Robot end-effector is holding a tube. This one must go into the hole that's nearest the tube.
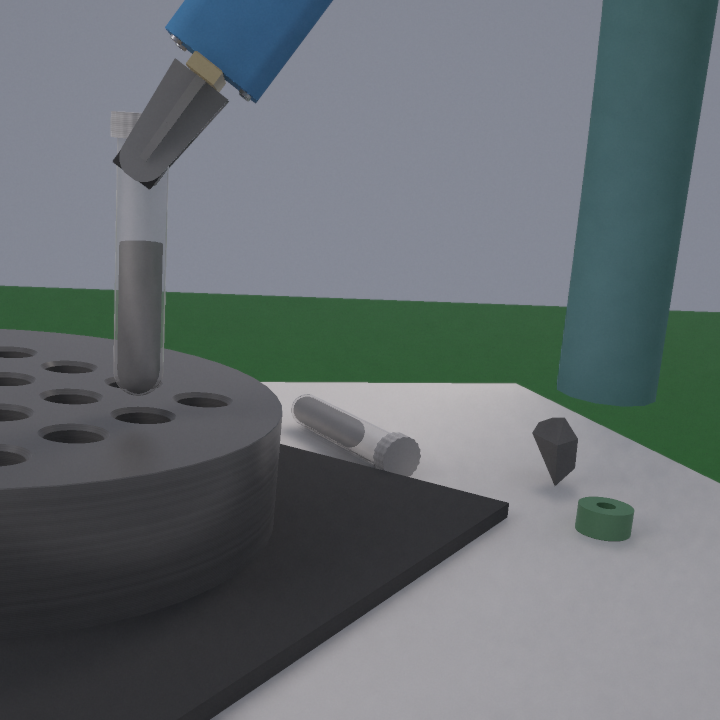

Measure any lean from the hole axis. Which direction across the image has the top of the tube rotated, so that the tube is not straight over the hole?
Left
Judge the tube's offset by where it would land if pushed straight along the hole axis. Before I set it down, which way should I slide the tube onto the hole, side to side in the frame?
Right
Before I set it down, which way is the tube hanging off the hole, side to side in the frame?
Left
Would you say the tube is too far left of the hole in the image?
Yes
